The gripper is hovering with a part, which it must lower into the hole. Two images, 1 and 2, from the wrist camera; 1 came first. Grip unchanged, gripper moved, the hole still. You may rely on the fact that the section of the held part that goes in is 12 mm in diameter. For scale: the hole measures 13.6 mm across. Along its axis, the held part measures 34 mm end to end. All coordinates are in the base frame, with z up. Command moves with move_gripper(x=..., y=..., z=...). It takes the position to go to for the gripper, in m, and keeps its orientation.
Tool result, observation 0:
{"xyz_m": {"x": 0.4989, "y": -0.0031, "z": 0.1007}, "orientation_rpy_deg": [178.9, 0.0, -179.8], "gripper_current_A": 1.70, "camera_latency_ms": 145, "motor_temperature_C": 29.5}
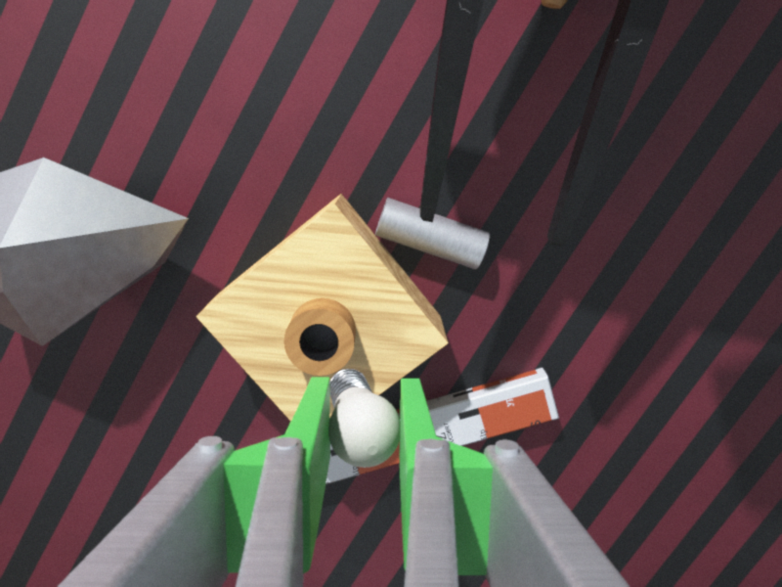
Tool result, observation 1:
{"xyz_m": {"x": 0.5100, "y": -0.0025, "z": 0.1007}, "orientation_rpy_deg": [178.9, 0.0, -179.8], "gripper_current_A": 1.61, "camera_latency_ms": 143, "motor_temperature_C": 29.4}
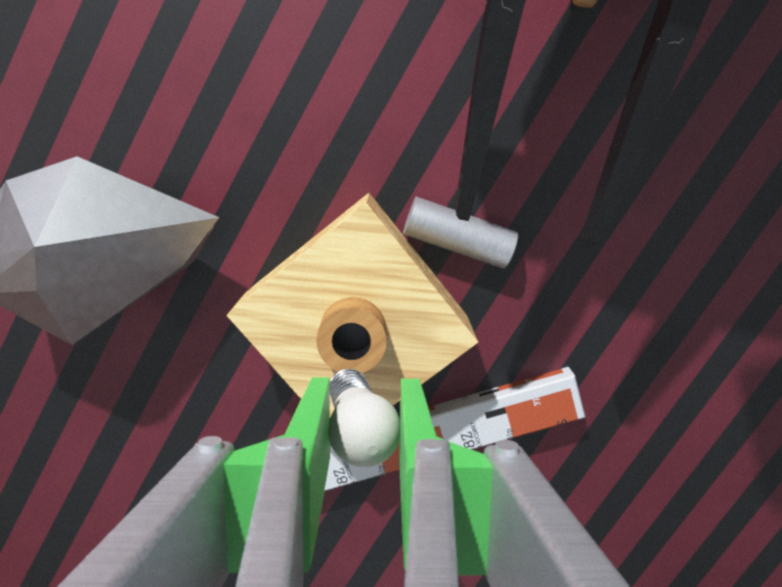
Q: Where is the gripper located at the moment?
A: {"x": 0.5100, "y": -0.0025, "z": 0.1007}
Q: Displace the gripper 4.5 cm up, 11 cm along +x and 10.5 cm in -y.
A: move_gripper(x=0.6200, y=-0.1075, z=0.1457)
